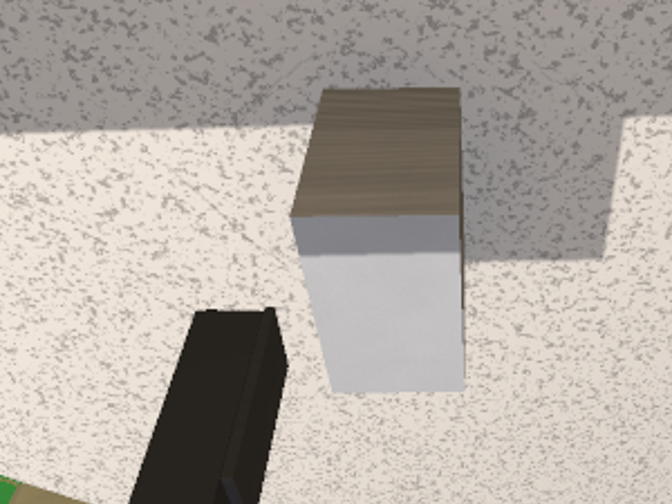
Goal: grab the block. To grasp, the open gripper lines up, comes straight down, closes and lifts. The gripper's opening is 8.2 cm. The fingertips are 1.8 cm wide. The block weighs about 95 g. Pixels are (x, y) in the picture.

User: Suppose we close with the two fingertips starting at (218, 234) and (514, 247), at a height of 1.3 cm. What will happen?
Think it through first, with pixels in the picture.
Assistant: Way in: clear.
The fingers overlap it by 3.1 cm from their tips.
Width at the pads: 3.5 cm
Once gripped, the pads press on it head-on.
Weight: about 95 g
Center of mass: (395, 243), 1.0 cm horizontally from the middle of where it's gripped
The pads can hold that.
Answer: It's held firmly, and lifts cleanly.
